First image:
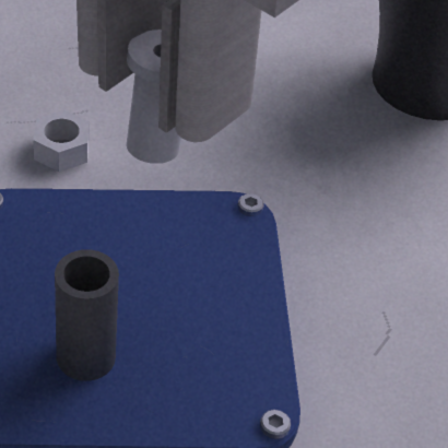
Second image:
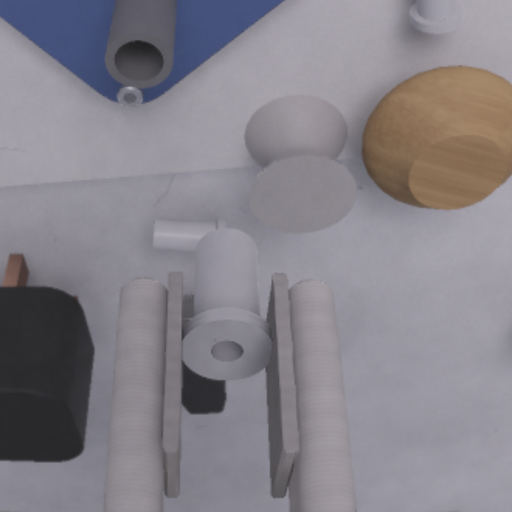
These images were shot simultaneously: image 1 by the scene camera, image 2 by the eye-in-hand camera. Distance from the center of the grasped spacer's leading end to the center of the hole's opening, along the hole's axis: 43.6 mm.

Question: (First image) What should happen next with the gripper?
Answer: Tilt the grasped spacer's tail end 4° left and 5° toward the camera, pivoting on its leading end. Move the grasped spacer 10.5 mm left and 10.5 mm away from the camera. Then push it straight in.
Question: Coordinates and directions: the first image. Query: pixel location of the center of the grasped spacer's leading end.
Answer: x=152, y=146
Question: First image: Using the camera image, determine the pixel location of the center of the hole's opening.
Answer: x=86, y=273
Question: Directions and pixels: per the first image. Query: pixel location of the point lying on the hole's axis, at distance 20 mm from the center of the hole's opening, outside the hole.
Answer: x=87, y=199
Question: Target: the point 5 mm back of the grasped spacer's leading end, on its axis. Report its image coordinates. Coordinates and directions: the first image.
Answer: x=156, y=121
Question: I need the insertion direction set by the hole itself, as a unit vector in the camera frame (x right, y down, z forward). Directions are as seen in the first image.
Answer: [0.00, 0.70, 0.72]
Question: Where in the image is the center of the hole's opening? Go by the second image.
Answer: x=138, y=61
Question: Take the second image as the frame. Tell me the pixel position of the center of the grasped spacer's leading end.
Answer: x=226, y=251
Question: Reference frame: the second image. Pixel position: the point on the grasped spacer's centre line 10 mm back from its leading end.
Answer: x=226, y=304
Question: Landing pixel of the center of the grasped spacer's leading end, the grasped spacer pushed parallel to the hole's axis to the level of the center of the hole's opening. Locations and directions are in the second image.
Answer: x=223, y=65
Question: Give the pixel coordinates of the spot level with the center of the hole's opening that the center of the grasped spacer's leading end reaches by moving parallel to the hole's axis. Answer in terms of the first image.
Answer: x=142, y=320
